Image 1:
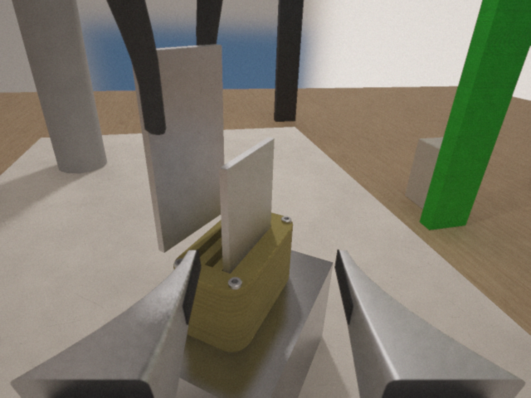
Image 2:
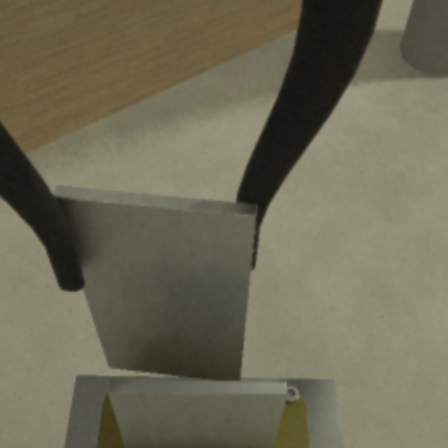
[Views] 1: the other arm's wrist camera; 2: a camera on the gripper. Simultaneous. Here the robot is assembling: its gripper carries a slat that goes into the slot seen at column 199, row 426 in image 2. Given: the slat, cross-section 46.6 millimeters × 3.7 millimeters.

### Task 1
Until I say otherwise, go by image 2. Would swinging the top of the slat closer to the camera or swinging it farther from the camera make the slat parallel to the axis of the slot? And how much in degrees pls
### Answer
1° farther
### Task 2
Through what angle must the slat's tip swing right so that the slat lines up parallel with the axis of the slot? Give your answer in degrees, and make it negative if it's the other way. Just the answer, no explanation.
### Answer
-1
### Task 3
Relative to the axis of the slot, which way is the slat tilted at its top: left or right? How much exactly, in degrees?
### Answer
1° left
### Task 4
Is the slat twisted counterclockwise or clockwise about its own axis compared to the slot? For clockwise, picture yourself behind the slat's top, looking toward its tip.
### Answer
Clockwise
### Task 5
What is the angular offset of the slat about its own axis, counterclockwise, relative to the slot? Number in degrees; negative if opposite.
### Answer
-7
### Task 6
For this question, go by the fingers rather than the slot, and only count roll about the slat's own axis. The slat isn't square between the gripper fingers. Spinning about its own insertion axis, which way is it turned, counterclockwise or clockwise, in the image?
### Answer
clockwise
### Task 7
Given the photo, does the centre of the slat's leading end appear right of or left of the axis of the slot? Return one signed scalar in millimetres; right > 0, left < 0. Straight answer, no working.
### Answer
-8
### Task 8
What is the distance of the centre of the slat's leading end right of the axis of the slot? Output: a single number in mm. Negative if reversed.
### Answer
-8
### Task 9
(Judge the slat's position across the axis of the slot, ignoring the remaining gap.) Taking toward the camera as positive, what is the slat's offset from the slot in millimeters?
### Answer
-18 mm
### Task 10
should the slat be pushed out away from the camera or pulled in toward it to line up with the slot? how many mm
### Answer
pulled in toward the camera, 18 mm
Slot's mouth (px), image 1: (233,240)
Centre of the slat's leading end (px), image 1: (195,229)
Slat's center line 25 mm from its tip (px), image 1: (192,187)
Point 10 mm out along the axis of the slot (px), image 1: (232,225)
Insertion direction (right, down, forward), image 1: [-0.03, 0.88, 0.47]
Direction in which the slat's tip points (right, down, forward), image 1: [-0.04, 0.87, 0.48]
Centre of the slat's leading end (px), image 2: (175,371)
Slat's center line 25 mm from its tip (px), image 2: (170,336)
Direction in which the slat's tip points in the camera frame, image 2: [-0.01, 0.57, 0.82]
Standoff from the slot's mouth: 7 mm
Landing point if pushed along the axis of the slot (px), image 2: (175,380)
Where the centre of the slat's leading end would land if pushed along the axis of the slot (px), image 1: (196,240)
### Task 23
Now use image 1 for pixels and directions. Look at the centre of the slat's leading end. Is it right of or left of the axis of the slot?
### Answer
Left
